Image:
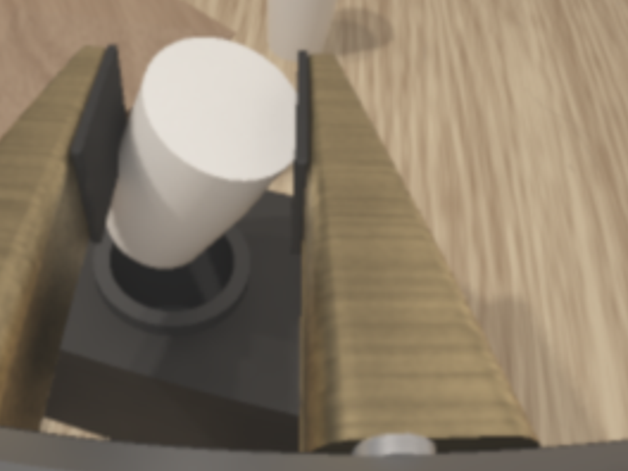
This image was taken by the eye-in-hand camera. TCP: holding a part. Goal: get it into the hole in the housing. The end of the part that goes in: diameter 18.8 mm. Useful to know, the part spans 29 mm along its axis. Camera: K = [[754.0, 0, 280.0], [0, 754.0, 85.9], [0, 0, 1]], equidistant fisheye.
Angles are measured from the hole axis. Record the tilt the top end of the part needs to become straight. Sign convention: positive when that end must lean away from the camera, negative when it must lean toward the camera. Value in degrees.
11°

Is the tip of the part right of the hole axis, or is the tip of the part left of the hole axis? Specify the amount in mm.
2.0 mm left

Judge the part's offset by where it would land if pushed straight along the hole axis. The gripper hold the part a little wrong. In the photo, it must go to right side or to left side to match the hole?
Right side

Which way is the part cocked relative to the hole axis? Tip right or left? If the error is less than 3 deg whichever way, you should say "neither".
left

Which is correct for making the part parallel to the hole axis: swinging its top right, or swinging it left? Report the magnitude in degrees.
16 deg left
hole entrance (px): [171, 258]
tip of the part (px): [158, 218]
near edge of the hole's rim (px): [173, 311]
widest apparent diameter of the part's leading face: 108 px
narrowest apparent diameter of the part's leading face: 91 px
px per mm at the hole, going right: 6.4
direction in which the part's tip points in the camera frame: [-0.39, 0.58, 0.71]
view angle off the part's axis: 31 deg
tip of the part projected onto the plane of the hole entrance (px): [159, 257]
